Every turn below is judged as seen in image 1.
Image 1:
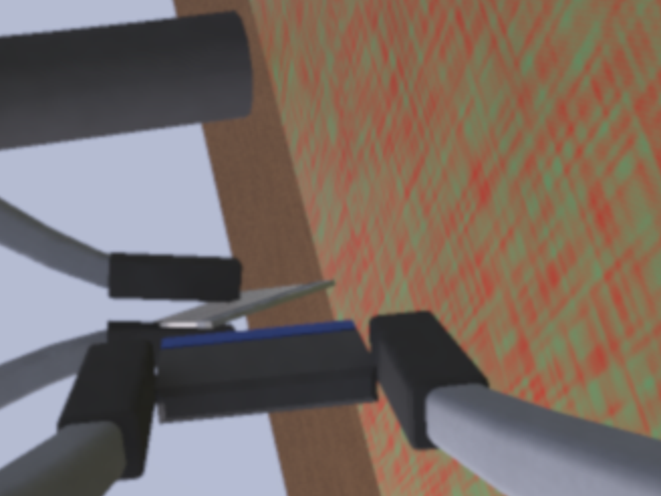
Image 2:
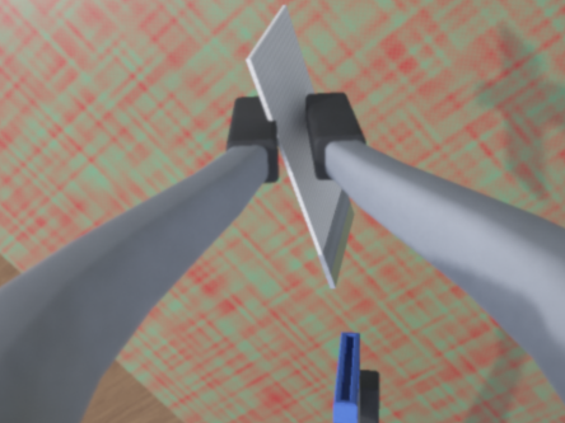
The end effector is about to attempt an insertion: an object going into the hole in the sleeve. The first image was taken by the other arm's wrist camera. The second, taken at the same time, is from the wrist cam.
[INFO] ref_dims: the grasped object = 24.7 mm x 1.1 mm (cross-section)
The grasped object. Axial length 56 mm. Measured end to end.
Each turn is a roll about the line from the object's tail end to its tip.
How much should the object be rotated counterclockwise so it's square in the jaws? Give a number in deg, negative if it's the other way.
-17
